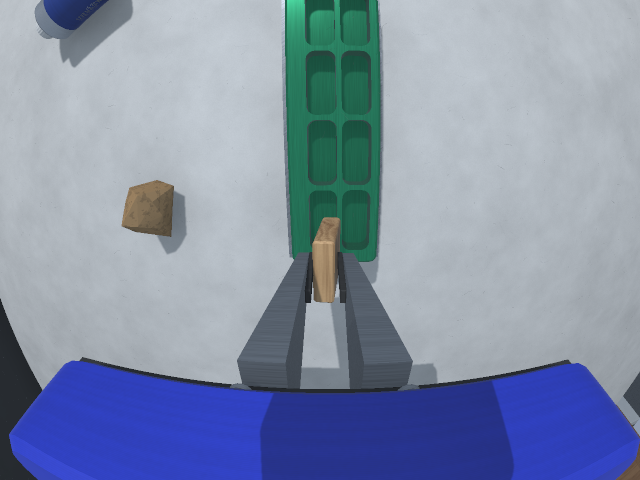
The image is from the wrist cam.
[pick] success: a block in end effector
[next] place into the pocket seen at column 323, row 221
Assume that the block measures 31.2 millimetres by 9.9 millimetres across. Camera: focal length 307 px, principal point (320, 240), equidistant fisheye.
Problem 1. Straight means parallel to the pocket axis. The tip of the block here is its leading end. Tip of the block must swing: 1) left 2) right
1

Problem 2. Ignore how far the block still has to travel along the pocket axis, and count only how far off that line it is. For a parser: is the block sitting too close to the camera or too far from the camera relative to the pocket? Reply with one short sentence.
It is too far from the camera.

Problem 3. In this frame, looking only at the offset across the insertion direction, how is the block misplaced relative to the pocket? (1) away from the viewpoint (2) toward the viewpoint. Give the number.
1

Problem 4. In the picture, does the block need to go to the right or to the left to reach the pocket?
It needs to go to the left.

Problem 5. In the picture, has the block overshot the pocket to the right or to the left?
It has overshot to the right.

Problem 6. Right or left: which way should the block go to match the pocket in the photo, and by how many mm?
Left, 4.7 mm
